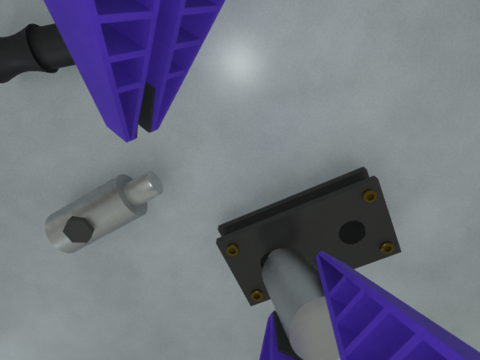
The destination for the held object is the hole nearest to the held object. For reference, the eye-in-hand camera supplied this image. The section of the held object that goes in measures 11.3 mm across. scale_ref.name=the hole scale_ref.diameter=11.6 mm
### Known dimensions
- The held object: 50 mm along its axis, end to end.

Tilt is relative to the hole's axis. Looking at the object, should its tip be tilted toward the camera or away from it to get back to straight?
toward
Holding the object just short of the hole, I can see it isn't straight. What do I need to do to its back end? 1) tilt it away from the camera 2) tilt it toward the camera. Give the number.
1
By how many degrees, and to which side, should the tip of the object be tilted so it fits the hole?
9° to the right
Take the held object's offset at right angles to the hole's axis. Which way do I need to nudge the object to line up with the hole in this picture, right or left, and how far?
Left, 2.8 mm
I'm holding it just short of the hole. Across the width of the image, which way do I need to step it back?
To the left.
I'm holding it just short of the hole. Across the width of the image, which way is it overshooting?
To the right.
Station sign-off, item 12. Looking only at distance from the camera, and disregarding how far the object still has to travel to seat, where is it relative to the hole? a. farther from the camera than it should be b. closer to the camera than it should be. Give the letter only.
b
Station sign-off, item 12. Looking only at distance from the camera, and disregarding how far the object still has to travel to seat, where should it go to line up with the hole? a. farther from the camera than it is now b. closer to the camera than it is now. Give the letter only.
a
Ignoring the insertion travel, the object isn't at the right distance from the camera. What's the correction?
Move it farther from the camera.
